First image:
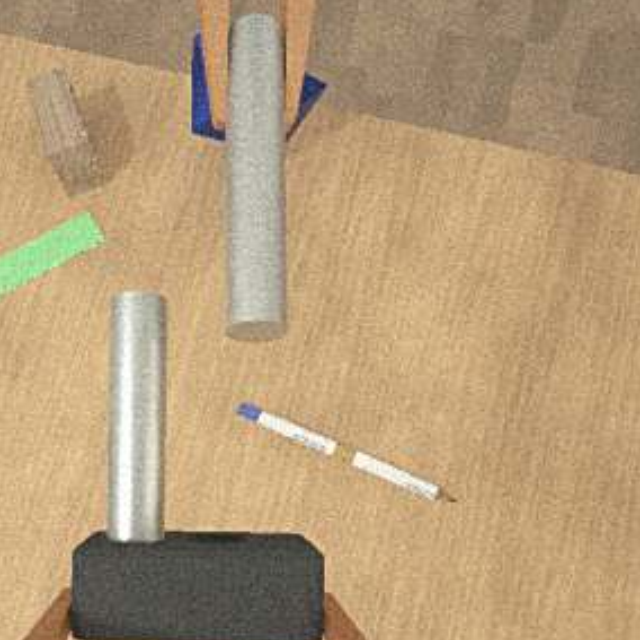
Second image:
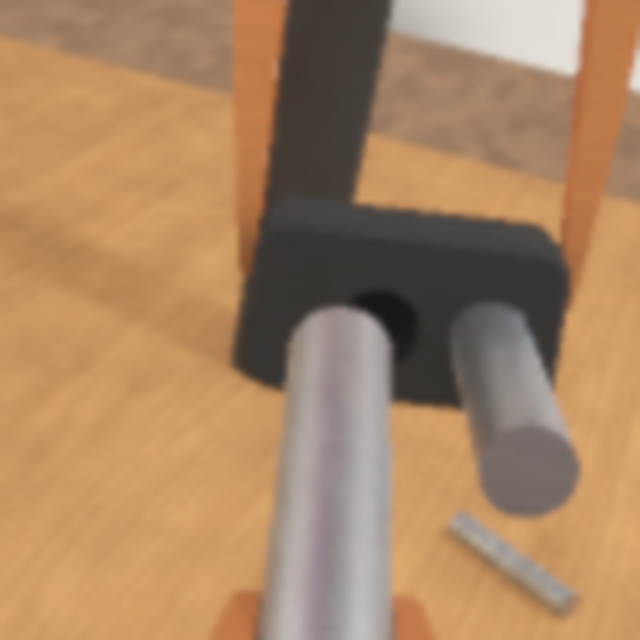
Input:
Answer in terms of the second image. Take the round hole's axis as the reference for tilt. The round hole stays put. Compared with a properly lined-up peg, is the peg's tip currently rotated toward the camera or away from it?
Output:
The tip is rotated 10° toward the camera.

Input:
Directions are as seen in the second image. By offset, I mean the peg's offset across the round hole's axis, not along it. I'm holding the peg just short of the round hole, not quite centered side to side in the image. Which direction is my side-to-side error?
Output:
Leftward.

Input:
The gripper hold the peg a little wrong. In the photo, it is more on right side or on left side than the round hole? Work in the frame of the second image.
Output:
Left side

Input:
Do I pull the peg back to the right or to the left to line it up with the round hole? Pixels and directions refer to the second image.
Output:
right

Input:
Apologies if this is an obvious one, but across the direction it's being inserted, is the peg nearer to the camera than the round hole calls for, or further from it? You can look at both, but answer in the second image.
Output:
nearer

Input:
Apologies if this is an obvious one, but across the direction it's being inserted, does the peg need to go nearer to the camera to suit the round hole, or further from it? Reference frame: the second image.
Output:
further
